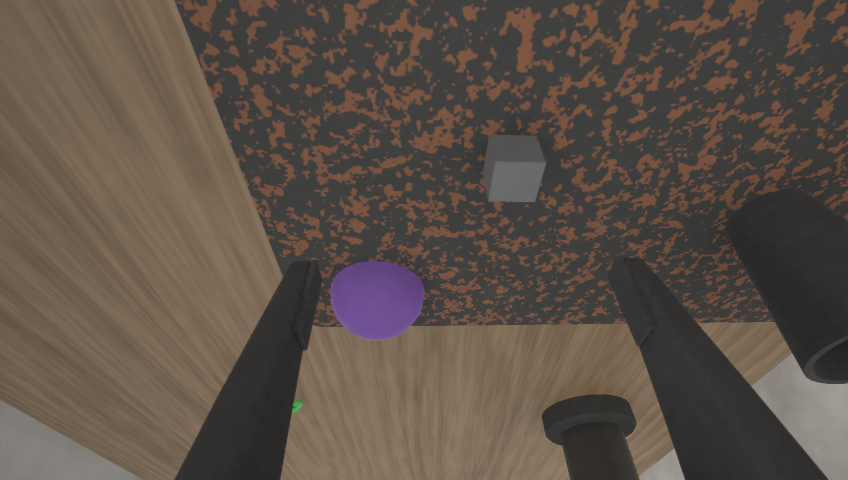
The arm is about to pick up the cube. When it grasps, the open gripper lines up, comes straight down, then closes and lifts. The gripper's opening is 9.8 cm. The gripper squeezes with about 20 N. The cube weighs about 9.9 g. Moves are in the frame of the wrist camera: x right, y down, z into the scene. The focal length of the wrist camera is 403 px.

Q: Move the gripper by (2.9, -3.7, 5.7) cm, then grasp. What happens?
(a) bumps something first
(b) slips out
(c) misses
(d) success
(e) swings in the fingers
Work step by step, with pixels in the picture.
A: Open fingertips: (410, 183) and (615, 181)
Their height above the table: 1.4 cm
Way in: clear.
The fingers overlap it by 0.8 cm from their tips.
Width at the pads: 2.1 cm
Once gripped, the pads press on it head-on.
Weight: about 9.9 g
Center of mass: (512, 168), 0.6 cm horizontally from the middle of where it's gripped
The pads can hold that.
Answer: d

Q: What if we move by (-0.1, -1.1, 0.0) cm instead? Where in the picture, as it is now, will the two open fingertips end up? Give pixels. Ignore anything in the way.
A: (317, 237) and (608, 234)

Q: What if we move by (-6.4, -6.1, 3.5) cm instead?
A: (191, 120) and (422, 118)

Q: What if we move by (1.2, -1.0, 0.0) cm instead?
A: (357, 240) and (648, 237)

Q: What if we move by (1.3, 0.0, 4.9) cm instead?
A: (376, 261) and (590, 259)

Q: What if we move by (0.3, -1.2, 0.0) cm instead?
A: (329, 232) and (620, 229)

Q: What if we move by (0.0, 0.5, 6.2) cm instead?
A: (352, 270) and (552, 268)

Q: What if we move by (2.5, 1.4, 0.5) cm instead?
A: (396, 308) and (677, 305)

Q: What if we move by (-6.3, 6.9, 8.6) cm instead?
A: (245, 383) and (423, 380)
